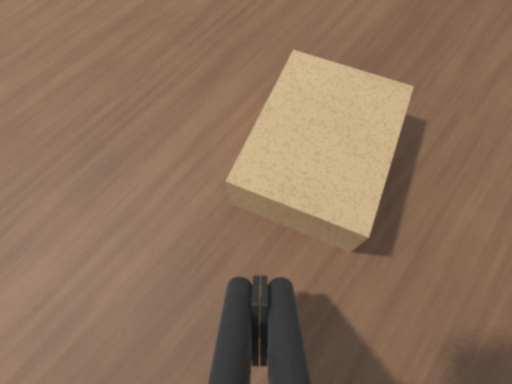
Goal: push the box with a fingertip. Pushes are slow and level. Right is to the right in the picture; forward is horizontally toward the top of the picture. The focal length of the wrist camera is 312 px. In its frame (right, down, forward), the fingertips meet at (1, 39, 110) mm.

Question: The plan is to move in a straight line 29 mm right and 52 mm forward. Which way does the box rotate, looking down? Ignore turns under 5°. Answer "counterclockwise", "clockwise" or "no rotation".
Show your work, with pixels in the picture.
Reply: The push goes from (259, 303) to (328, 171).
In the picture, it goes mostly up.
The center of mass is at (320, 146). Projected to the push's height, it's at (323, 137).
The push's line passes right of the center of mass.
Pushing up, right of the center of mass, turns it counterclockwise.
Answer: counterclockwise

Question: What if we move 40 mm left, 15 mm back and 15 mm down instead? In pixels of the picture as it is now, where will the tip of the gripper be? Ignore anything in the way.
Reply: (155, 347)

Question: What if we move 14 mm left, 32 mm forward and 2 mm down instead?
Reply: (225, 217)
